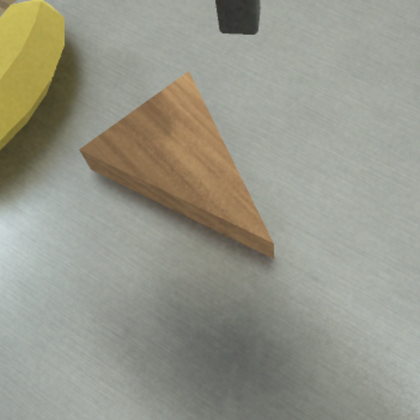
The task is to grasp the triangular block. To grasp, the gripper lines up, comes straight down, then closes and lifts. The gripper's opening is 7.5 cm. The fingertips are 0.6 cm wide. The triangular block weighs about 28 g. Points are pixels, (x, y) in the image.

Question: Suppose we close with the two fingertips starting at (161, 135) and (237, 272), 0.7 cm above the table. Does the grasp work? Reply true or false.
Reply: false
